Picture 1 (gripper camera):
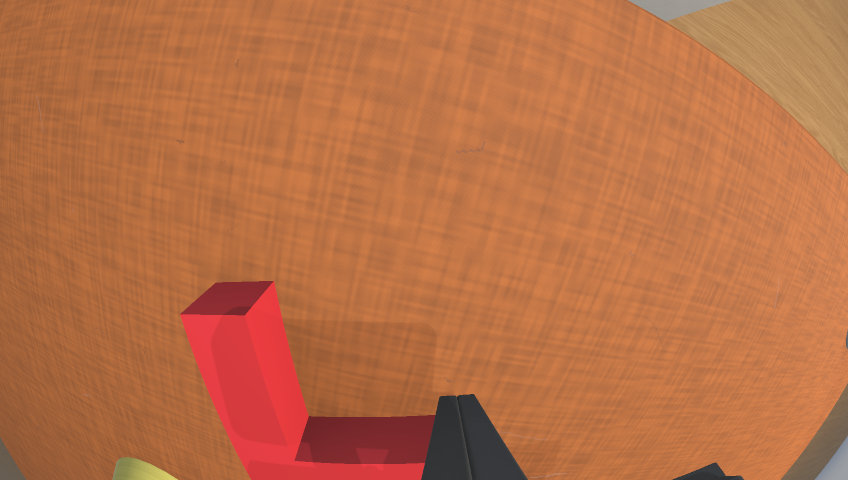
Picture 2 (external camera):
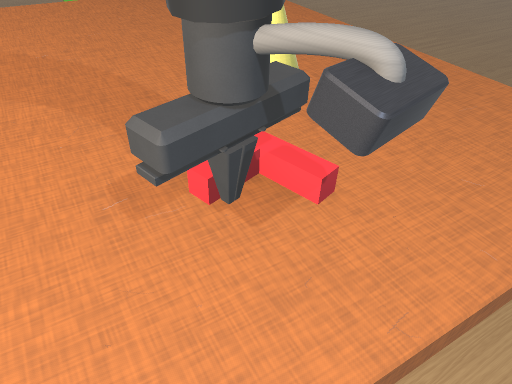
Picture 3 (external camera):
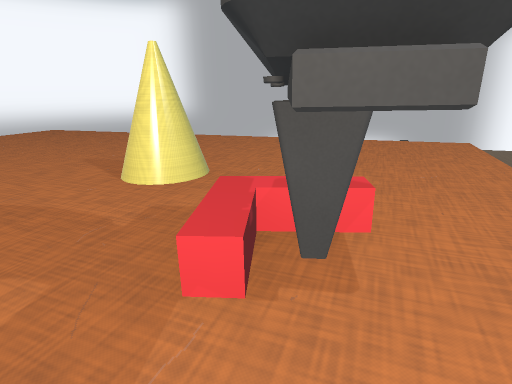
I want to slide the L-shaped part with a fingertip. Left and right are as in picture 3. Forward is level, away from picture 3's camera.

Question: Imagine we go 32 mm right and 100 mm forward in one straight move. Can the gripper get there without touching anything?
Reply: No.
